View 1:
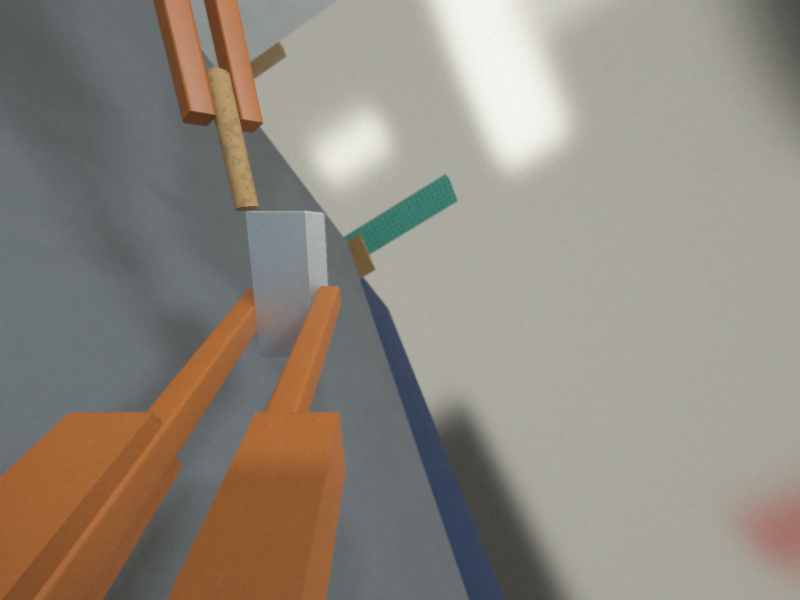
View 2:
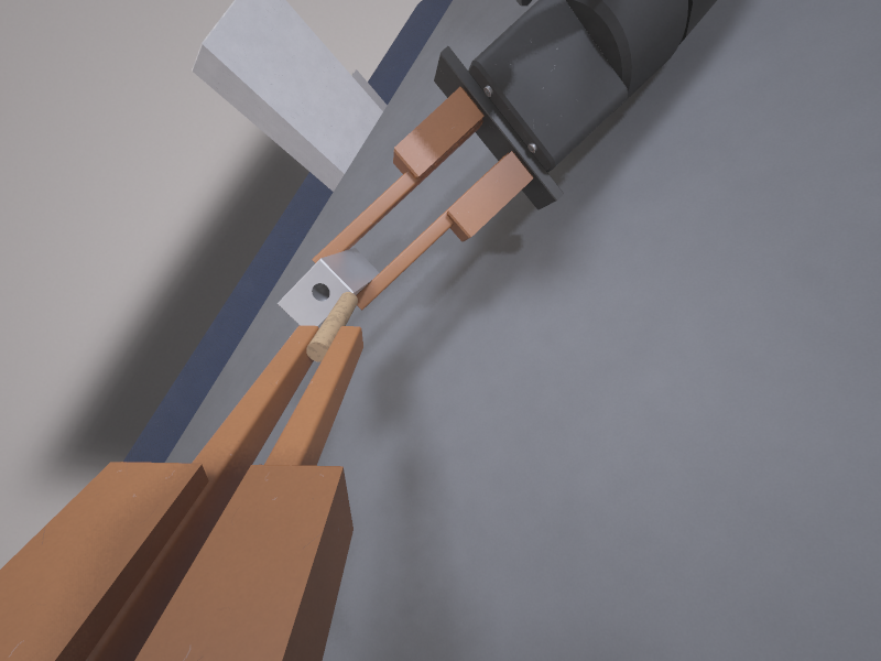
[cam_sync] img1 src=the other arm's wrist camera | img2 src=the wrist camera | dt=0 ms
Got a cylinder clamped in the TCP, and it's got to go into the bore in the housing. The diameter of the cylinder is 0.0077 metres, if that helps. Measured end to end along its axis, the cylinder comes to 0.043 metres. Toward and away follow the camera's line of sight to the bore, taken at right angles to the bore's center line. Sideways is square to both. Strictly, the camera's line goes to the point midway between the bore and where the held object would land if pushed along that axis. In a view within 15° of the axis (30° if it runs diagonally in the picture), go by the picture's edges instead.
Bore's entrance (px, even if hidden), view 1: [285, 211]
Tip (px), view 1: [247, 208]
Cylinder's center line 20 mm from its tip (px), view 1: [233, 148]
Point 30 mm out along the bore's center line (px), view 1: [278, 122]
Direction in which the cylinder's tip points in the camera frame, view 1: [0.16, 0.98, 0.14]
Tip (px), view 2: [349, 300]
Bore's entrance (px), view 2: [320, 292]
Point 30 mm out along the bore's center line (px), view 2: [289, 309]
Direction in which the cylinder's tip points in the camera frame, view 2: [0.02, -0.47, 0.88]
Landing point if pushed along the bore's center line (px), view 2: [349, 299]
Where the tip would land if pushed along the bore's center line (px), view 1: [247, 211]

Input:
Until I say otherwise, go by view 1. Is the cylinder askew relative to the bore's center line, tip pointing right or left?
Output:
Right

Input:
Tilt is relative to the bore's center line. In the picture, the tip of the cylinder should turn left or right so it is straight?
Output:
left

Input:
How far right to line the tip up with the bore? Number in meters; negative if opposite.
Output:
0.013

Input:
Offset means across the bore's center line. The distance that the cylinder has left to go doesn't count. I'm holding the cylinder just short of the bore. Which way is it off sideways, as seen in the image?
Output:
Left.

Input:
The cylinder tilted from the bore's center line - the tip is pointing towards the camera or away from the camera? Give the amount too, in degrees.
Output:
Towards, 8°

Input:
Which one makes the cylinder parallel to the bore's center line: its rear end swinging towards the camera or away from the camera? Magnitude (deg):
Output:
Towards, 8°

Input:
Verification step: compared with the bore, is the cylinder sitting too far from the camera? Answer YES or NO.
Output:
NO

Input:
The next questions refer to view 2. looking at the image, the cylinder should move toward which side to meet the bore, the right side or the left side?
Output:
the left side

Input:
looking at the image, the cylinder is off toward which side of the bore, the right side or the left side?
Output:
the right side

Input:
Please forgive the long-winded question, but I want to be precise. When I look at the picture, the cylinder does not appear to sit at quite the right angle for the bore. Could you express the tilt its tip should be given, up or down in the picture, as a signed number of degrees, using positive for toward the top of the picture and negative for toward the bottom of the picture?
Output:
-11°

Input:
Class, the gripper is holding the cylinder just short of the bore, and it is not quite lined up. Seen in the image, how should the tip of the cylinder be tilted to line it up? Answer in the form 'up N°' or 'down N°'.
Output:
down 11°

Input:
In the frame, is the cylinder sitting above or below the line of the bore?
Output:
Below

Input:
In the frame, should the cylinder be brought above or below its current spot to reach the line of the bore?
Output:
Above
